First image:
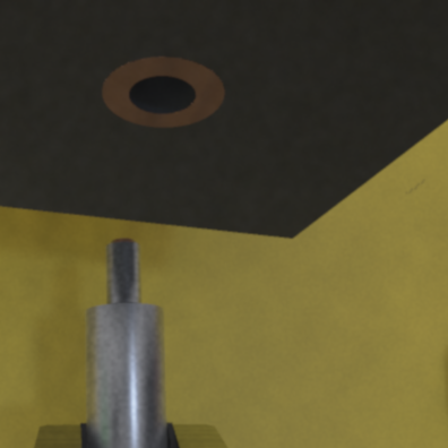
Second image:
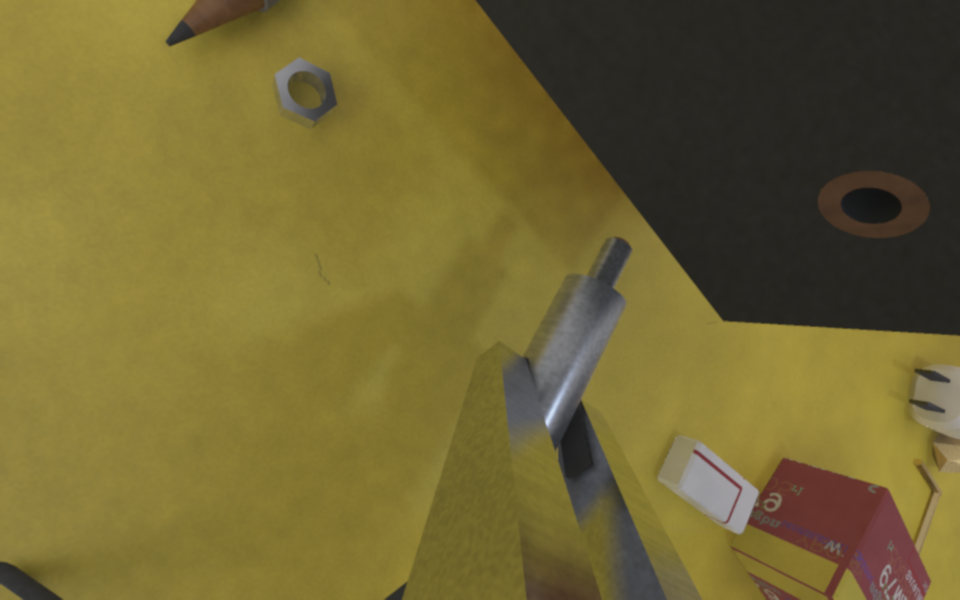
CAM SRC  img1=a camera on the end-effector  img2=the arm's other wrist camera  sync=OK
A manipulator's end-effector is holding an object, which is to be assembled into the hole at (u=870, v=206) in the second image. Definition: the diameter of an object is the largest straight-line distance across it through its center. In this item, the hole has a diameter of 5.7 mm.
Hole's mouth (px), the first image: [162, 95]
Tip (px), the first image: [122, 241]
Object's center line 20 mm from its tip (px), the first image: [125, 368]
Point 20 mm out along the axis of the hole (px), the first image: [138, 324]
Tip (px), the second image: [620, 242]
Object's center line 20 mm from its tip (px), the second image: [572, 335]
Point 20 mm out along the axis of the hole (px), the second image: [801, 345]
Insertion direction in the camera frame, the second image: [0.57, -0.77, 0.28]
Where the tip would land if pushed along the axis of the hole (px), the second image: [621, 241]
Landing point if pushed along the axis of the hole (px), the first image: [123, 239]
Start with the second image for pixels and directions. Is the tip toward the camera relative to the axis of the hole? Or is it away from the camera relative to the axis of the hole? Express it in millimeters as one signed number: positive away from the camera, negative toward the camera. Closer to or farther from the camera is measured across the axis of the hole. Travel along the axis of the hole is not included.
29.9
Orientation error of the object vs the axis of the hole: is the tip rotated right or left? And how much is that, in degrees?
5 degrees left
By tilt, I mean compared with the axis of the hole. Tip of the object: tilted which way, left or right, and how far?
5° to the left
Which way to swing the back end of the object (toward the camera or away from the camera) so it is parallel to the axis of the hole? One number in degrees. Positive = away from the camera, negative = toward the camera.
-5
